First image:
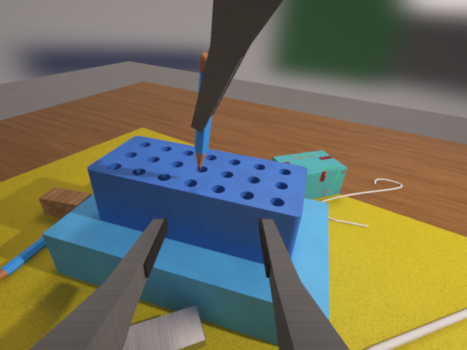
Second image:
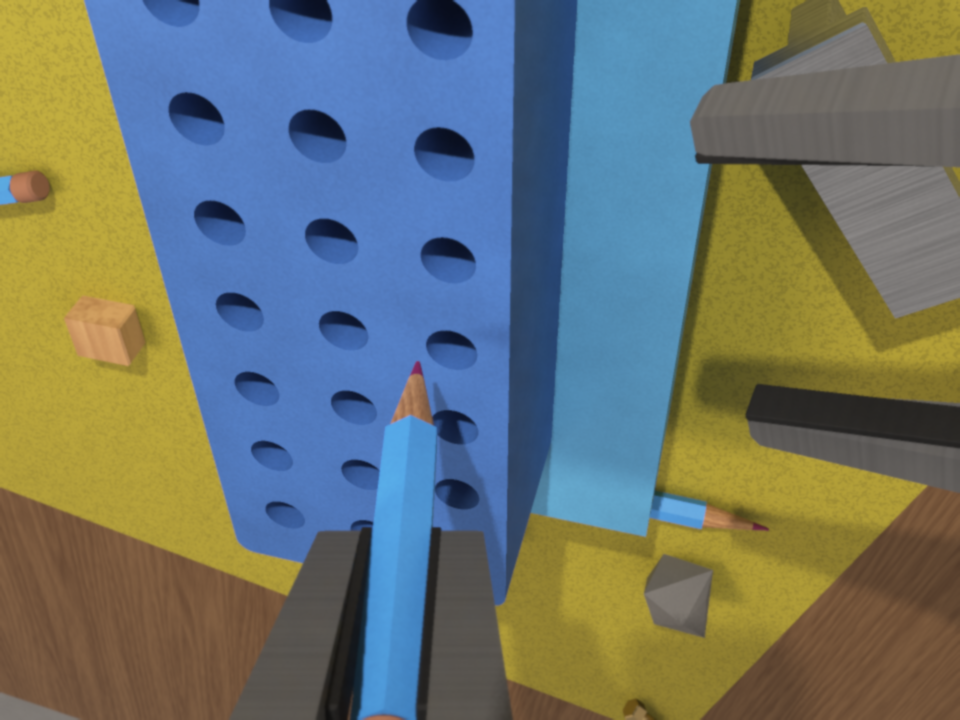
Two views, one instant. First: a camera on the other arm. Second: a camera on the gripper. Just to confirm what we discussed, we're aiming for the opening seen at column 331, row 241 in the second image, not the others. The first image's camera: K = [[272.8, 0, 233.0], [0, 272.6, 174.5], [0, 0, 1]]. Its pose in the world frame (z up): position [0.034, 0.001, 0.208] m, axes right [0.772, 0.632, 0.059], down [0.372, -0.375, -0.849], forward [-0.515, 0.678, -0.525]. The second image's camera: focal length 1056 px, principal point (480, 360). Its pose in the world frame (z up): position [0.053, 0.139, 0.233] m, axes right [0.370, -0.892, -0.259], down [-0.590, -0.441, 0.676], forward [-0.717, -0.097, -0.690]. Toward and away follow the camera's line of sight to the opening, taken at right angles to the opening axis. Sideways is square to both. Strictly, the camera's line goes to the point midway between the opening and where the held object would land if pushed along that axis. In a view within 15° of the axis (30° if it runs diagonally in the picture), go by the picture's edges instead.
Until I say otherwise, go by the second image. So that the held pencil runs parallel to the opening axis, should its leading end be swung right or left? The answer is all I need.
Right

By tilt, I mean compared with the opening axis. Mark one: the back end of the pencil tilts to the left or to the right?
right

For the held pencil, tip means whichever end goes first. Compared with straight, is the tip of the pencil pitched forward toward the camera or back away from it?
The tip is pitched back away from the camera.

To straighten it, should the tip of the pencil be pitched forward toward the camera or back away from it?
The tip should be pitched forward toward the camera.

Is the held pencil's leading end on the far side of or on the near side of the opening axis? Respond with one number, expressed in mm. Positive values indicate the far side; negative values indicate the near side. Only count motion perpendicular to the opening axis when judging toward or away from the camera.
+7.8

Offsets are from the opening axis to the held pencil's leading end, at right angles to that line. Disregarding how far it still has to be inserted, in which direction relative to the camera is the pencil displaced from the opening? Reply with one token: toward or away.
away

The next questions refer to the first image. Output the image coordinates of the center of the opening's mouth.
(227, 174)

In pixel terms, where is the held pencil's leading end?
(199, 170)

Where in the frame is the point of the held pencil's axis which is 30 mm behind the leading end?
(201, 142)

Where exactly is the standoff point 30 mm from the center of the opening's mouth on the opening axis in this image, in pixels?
(228, 142)

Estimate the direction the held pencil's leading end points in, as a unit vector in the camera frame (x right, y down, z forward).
[-0.16, 0.64, 0.75]

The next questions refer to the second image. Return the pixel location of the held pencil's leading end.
(417, 363)

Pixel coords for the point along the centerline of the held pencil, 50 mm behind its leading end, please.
(401, 546)

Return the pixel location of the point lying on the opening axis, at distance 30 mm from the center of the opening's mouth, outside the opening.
(269, 346)

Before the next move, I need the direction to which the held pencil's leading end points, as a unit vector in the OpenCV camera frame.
[0.00, -0.56, 0.83]

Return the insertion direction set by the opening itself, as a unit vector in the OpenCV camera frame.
[0.26, -0.68, 0.69]

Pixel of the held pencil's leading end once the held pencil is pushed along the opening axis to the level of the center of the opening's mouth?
(434, 326)

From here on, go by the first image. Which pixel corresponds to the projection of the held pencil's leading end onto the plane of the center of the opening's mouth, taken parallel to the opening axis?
(199, 182)

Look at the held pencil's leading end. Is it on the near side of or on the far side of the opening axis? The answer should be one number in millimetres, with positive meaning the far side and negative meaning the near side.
-13.0

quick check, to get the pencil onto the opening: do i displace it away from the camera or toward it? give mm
away from the camera, 13.0 mm
